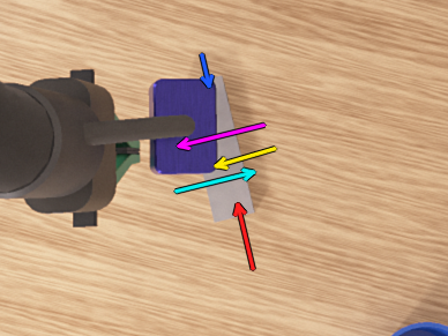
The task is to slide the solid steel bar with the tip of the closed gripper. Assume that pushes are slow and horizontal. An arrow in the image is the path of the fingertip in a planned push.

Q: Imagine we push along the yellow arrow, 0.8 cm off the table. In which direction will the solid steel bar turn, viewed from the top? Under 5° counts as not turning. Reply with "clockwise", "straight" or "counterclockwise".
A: clockwise
